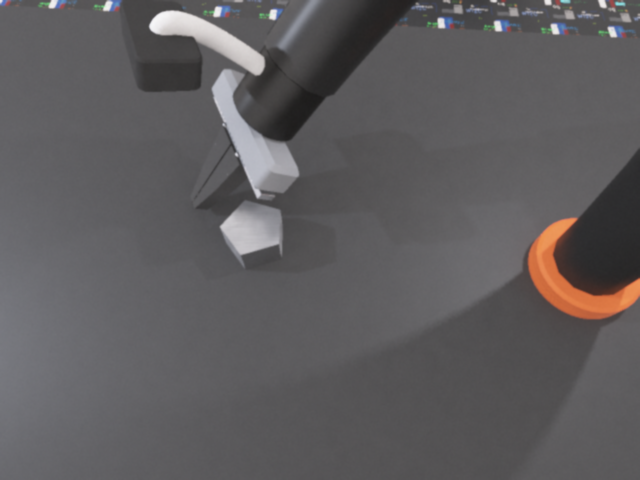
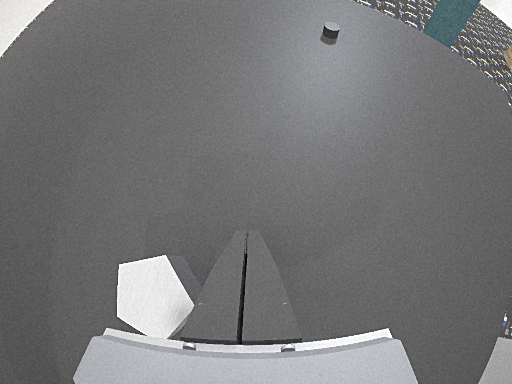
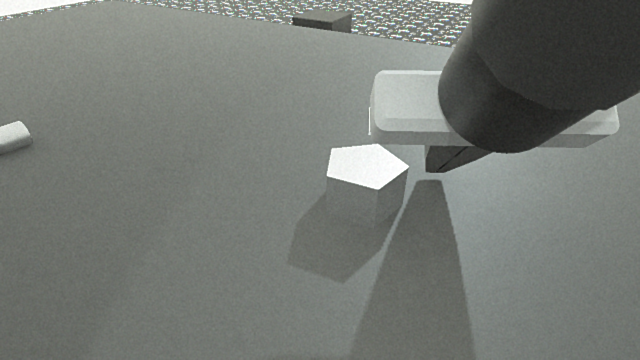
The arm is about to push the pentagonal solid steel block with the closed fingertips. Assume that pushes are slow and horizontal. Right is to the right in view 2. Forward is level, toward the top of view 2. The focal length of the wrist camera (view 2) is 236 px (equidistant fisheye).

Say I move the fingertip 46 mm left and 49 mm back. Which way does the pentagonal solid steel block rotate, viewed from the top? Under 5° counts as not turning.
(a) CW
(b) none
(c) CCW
a
